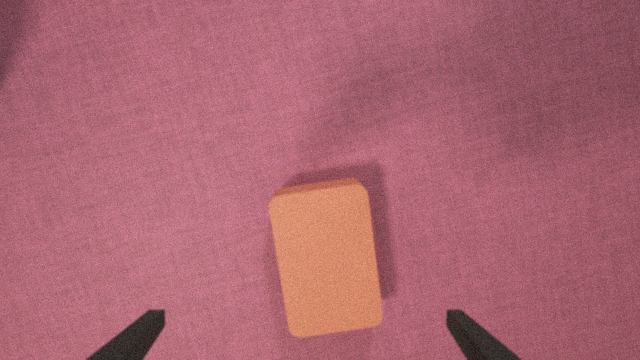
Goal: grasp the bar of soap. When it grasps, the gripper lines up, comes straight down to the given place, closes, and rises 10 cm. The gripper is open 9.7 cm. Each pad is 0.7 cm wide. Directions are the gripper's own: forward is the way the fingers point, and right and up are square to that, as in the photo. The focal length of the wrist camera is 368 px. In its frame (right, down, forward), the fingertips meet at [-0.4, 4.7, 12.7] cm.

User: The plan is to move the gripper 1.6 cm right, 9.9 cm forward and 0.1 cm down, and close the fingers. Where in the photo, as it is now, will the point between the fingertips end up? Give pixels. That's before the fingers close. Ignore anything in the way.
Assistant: [333, 234]

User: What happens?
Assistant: It's held firmly, and lifts cleanly.
